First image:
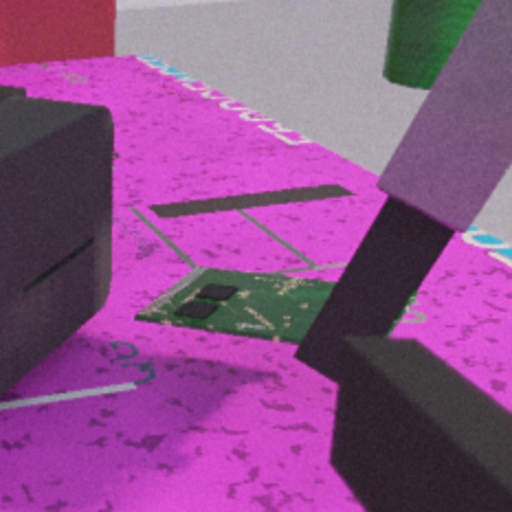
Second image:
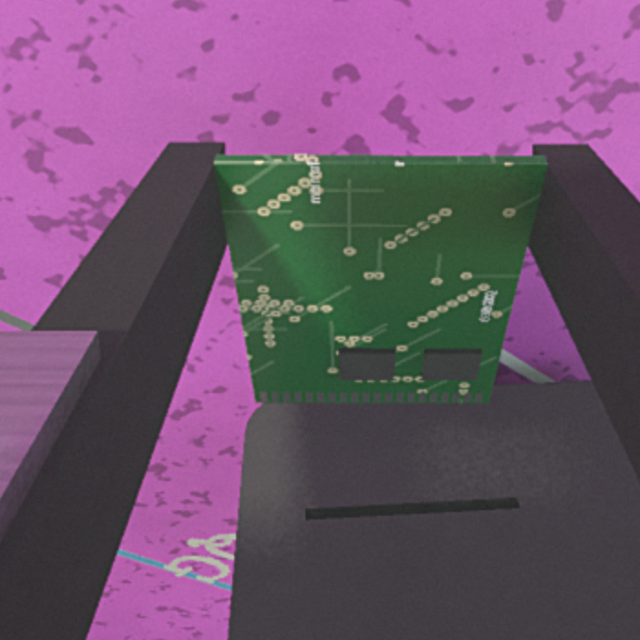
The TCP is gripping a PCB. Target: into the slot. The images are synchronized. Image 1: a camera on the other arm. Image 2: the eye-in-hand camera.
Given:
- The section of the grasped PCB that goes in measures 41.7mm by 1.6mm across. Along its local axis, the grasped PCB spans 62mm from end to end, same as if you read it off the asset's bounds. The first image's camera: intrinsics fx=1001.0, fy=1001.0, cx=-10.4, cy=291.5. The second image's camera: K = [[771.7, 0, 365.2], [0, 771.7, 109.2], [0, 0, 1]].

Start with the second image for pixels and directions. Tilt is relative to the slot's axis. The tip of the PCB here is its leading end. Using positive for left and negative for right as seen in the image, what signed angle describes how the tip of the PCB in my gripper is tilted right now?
2°

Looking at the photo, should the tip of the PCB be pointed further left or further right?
It should be pointed further right.

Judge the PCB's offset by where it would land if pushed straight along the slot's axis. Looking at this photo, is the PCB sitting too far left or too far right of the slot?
It's sitting too far left.

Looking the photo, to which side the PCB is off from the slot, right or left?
Left

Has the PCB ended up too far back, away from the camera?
Yes

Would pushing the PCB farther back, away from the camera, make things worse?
Yes

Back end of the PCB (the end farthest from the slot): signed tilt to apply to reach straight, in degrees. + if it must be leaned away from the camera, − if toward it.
5°

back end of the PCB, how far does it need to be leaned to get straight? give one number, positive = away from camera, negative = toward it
+5°

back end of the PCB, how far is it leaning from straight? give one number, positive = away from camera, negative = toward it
-5°

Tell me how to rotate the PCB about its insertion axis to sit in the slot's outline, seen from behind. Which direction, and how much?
Counterclockwise, 2 degrees

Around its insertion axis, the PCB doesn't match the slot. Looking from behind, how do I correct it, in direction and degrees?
Counter-clockwise by 2°

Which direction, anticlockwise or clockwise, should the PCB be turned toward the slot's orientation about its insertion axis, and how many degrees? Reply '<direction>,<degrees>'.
anticlockwise,2
